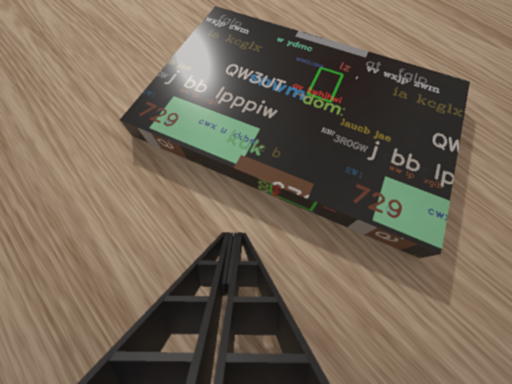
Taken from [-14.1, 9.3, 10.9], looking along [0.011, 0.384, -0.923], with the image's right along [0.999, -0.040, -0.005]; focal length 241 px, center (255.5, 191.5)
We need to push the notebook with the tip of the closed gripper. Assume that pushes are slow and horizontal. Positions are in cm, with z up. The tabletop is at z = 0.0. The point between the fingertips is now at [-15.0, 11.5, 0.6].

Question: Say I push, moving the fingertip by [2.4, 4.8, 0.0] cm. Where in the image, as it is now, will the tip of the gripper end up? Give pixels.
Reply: [281, 141]

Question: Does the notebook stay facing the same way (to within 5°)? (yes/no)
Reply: yes

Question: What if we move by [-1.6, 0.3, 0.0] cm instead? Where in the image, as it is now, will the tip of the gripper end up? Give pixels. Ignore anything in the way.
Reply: [196, 232]

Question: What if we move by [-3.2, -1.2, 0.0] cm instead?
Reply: [156, 270]

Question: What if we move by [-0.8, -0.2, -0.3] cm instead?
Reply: [215, 243]
